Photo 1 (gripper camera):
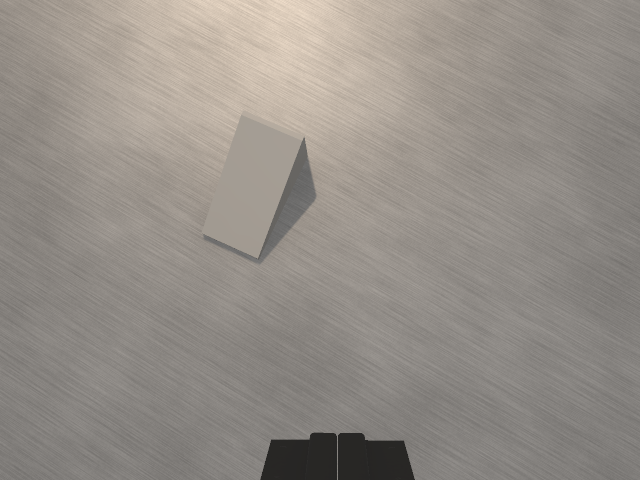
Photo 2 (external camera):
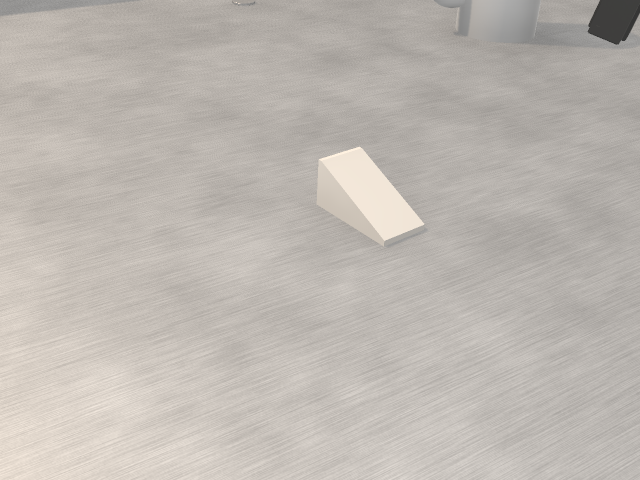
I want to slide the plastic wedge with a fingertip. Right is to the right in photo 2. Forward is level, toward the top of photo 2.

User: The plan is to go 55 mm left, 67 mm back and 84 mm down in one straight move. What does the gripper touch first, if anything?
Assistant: Nothing
